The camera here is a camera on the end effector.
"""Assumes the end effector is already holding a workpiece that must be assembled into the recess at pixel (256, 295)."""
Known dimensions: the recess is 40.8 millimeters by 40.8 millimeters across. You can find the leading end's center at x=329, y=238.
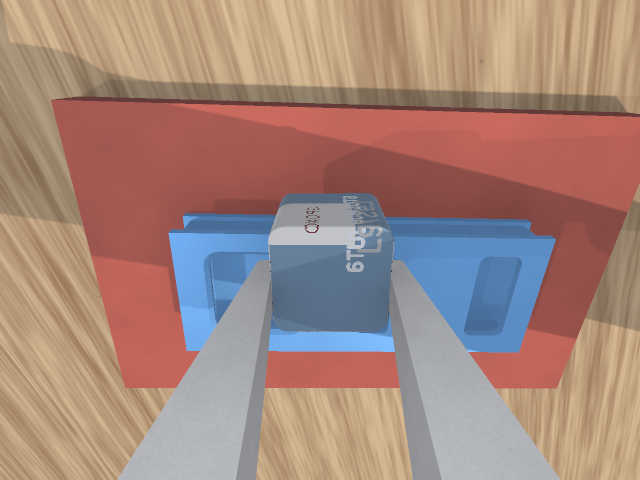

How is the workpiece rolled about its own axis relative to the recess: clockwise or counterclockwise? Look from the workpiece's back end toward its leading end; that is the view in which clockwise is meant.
counterclockwise

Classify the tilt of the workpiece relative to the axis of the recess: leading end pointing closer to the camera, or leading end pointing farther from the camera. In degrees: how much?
1° farther

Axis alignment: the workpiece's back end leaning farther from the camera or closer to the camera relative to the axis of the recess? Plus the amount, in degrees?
1° closer

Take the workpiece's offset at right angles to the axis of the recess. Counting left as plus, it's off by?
-29.8 mm

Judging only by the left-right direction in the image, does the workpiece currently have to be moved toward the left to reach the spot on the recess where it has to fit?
Yes

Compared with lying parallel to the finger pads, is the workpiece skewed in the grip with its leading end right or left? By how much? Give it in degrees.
1° right

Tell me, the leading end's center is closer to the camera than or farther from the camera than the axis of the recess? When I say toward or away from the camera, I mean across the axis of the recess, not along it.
closer

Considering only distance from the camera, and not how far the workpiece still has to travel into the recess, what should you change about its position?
Move it farther from the camera

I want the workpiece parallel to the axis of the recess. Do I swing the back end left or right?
right

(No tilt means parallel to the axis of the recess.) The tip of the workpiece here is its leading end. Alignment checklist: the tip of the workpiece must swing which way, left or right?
left

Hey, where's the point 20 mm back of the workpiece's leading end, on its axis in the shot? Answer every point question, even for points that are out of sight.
x=329, y=259

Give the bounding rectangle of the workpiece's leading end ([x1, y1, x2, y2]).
[279, 192, 379, 279]

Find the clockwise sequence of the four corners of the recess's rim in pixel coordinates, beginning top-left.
x=206, y=255, x=301, y=256, x=300, y=331, x=215, y=331

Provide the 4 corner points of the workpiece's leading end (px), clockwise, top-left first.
x=279, y=193, x=379, y=192, x=373, y=279, x=284, y=279

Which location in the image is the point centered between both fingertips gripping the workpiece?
x=330, y=265

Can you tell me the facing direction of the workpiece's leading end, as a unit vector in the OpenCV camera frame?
[0.01, -0.40, 0.92]

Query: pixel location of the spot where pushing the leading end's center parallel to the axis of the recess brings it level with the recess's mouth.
x=329, y=237

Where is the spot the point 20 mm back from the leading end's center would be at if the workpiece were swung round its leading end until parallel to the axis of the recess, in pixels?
x=331, y=260

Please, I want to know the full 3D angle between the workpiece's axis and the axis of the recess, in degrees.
2
